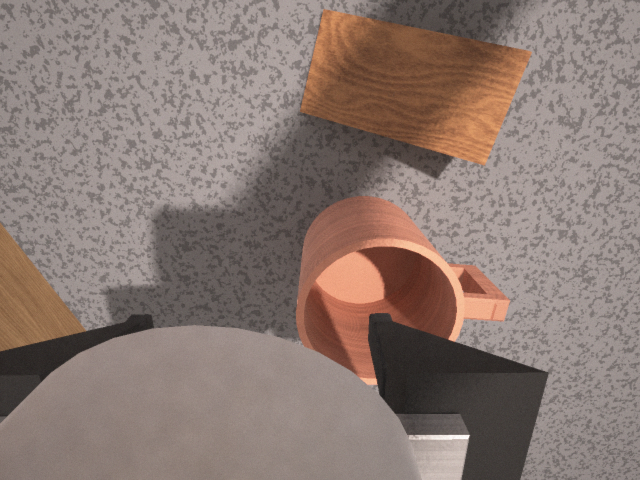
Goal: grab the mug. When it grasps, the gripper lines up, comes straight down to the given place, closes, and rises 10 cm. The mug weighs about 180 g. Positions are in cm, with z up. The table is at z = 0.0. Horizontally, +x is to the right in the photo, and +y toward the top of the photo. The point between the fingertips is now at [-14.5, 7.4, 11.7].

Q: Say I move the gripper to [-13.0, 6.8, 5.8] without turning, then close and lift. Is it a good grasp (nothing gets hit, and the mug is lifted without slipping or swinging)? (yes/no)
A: yes

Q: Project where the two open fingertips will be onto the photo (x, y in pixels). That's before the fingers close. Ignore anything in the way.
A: [239, 267] and [382, 267]
